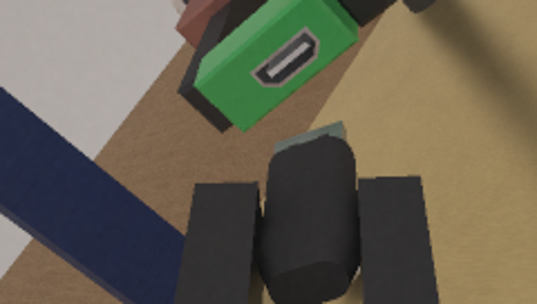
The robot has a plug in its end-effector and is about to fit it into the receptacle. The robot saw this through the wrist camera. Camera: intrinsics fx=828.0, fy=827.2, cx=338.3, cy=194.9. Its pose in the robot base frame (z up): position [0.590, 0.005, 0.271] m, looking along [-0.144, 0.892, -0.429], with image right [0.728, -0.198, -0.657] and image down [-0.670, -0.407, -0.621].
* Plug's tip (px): (312, 140)
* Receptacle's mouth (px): (288, 61)
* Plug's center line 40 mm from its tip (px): (309, 265)
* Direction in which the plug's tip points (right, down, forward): [-0.01, -0.54, 0.84]
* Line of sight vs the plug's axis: 29°
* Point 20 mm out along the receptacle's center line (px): (284, 102)
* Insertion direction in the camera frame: [-0.01, -0.54, 0.84]
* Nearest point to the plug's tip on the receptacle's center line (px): (283, 111)
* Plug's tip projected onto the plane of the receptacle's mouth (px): (313, 88)

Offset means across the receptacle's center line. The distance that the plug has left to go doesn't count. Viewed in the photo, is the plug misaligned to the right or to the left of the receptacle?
Right

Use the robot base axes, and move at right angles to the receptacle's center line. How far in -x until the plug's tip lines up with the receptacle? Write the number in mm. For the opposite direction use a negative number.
0

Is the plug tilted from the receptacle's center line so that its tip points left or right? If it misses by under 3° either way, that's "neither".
neither

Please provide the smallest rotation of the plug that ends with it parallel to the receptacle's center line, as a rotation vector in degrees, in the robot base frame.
[0, 0, 0]

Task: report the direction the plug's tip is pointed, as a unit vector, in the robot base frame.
[0.23, 0.97, -0.02]

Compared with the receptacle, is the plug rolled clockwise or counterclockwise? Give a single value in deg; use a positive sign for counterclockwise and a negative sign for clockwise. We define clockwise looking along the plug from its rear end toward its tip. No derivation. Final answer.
-20

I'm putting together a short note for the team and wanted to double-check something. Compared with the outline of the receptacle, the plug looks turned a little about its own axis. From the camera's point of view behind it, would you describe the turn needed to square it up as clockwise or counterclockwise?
Counterclockwise

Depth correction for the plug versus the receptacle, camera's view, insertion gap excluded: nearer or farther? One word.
nearer

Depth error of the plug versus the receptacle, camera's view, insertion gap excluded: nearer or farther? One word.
farther
